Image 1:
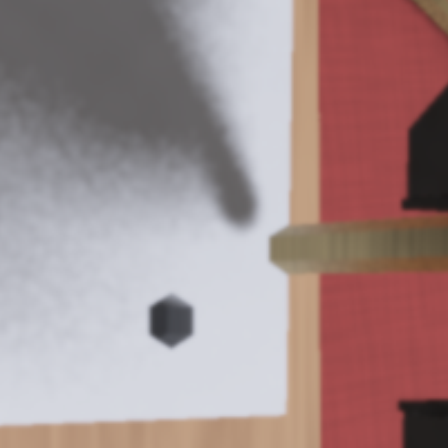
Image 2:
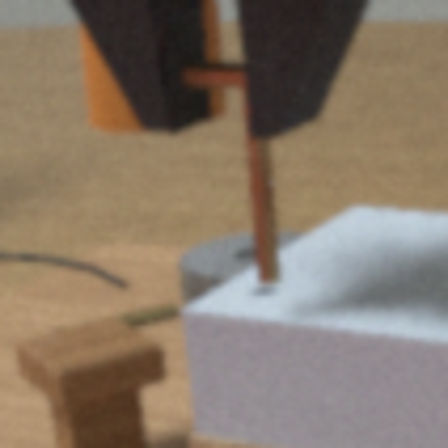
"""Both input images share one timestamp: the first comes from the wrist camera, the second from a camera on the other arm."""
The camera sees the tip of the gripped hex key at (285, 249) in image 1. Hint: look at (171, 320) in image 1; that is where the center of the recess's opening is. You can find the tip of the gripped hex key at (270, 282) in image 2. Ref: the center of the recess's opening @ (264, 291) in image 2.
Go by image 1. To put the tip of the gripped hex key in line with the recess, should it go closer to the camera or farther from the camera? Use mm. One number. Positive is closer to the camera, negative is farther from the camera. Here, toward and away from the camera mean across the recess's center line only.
+9.3
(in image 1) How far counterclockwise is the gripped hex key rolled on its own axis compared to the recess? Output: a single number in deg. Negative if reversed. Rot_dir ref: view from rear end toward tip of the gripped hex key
0
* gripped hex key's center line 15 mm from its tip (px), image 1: (375, 246)
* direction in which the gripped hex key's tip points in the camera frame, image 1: [-0.58, -0.02, 0.81]
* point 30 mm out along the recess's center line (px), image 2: (250, 129)
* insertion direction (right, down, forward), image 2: [0.05, 0.93, 0.35]
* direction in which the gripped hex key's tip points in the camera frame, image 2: [0.05, 0.94, 0.35]
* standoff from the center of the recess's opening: 5.5 mm
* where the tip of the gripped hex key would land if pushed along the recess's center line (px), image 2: (272, 312)
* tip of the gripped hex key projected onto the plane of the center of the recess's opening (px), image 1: (255, 251)
